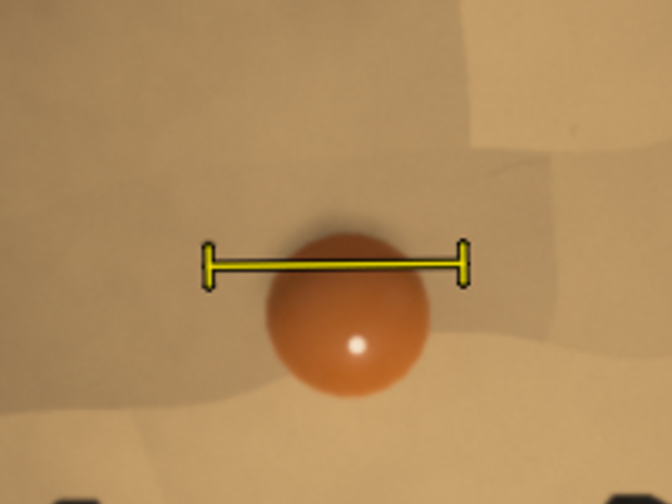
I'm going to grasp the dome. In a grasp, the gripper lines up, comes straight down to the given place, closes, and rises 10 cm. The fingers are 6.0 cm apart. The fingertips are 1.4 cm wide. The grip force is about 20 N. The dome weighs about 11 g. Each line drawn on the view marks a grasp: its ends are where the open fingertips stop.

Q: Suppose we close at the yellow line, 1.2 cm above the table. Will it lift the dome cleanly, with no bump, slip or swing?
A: No
